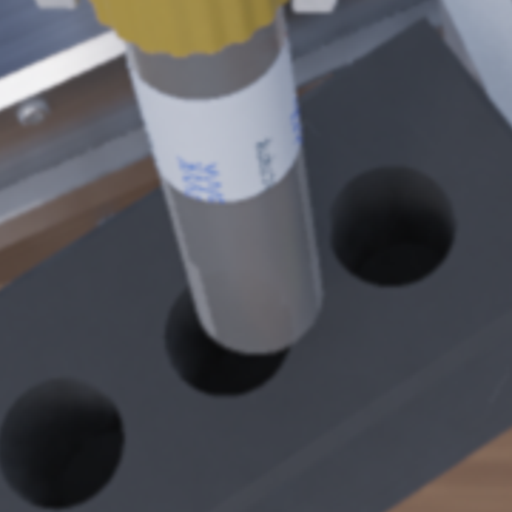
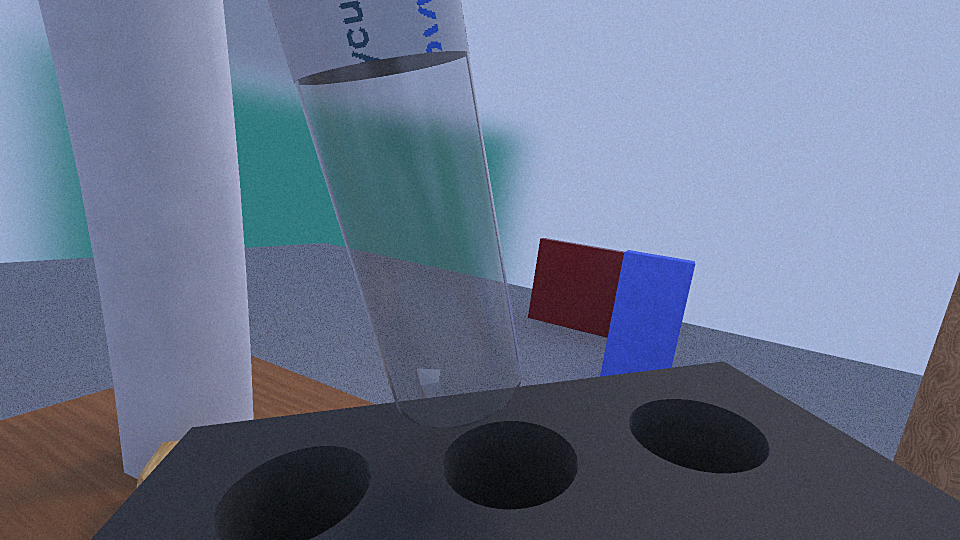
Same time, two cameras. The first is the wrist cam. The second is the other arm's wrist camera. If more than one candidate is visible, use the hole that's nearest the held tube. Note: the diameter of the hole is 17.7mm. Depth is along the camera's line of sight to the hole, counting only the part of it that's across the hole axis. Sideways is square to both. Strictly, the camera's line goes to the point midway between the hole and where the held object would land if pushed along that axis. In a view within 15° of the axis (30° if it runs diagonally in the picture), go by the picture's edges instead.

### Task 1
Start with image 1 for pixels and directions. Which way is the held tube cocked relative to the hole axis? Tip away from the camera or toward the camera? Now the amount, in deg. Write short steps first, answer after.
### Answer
Tip at (259, 299)
50 mm back along its center line: (212, 70)
If it were straight, that would be at (186, 155)
The difference has a component of 65.6 px away from the camera
At about 8.73 px/mm, that's 65.6 / 8.73 = 7.5 mm
Its back end leans asin(7.5 / 50) = 9° that way, so its tip points toward the camera
So: toward, 9°

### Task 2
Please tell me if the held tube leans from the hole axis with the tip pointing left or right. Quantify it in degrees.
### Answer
left, 8°
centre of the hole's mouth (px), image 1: (227, 332)
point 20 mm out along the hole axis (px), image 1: (200, 288)
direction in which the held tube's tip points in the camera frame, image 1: [0.12, 0.60, 0.79]
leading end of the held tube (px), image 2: (459, 387)
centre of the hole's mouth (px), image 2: (509, 458)
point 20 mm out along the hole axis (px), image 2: (503, 314)
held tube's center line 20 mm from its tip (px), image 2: (425, 241)
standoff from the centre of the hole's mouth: 10.1 mm
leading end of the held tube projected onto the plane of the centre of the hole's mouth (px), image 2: (464, 455)
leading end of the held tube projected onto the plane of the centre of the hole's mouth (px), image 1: (271, 320)
